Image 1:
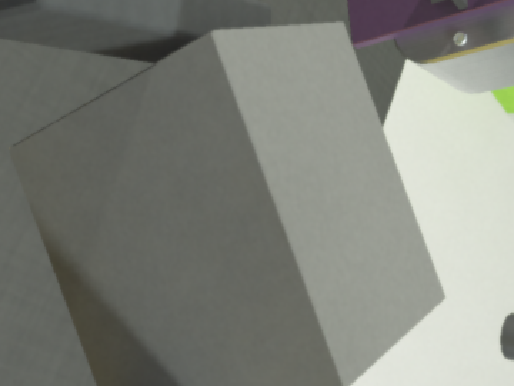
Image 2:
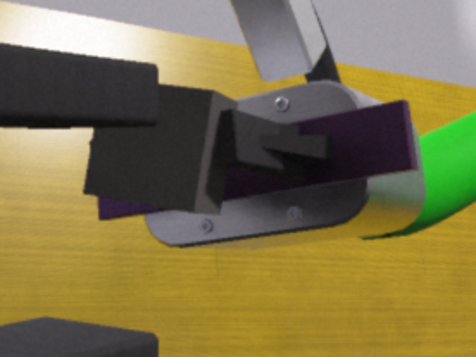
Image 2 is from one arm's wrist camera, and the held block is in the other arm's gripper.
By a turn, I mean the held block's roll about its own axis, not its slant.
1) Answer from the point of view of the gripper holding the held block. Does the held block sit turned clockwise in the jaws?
No
